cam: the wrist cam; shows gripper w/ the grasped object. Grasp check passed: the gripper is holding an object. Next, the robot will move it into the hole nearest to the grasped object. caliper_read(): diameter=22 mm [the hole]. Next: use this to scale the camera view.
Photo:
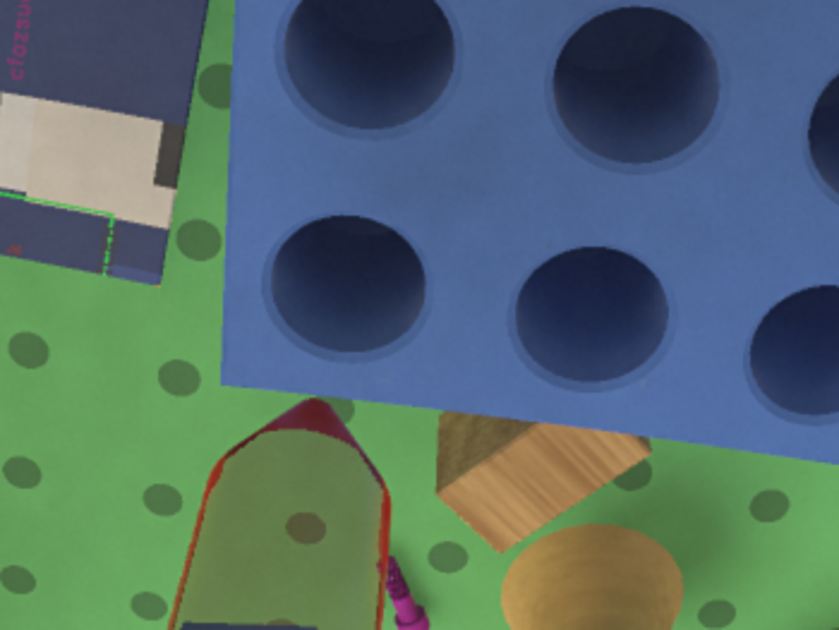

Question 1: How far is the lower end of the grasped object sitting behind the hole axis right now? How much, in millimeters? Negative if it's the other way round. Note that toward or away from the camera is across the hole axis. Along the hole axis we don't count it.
+4.1
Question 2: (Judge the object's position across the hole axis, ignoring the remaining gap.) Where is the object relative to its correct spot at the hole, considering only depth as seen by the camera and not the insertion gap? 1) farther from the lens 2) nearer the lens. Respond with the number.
1
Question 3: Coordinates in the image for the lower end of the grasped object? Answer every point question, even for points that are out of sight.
(314, 416)
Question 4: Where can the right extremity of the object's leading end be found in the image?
(335, 419)
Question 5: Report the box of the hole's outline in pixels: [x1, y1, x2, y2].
[269, 218, 425, 356]
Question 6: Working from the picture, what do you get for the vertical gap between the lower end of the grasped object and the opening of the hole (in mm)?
27.4 mm
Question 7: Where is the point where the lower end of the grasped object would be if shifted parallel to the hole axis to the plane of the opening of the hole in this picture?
(332, 312)
